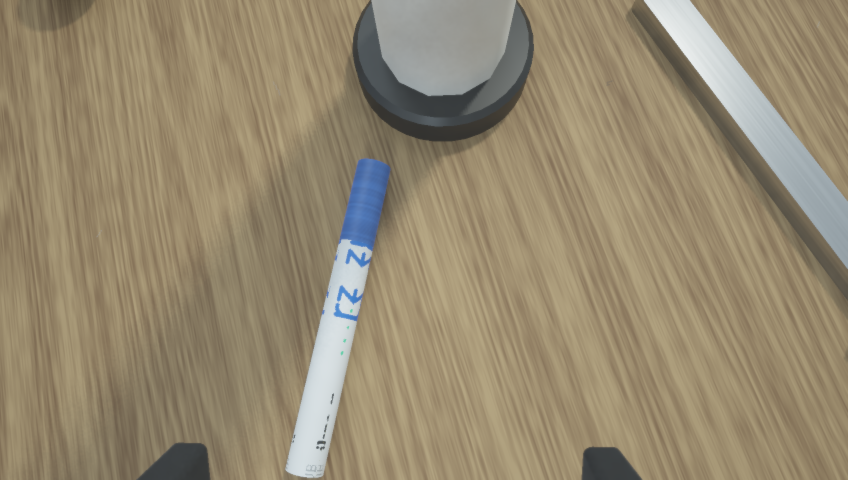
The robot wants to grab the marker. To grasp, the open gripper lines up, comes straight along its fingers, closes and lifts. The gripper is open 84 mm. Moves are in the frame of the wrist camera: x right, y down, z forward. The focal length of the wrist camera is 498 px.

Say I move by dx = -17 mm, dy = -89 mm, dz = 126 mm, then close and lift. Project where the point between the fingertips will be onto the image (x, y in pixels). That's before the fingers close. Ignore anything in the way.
(374, 164)

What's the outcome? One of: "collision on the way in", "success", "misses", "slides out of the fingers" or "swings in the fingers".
success

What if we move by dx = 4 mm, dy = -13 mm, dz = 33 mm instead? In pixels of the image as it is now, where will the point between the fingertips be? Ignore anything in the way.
(413, 376)

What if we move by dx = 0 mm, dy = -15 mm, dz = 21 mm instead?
(398, 382)

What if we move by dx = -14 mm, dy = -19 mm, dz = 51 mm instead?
(360, 342)
